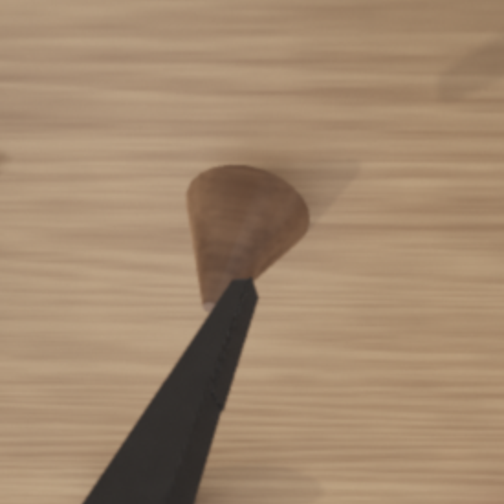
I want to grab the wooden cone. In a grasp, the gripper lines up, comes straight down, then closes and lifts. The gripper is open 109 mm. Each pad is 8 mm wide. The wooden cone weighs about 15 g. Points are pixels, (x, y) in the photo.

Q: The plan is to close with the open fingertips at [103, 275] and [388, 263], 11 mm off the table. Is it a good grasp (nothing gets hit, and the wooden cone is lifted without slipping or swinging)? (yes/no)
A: no
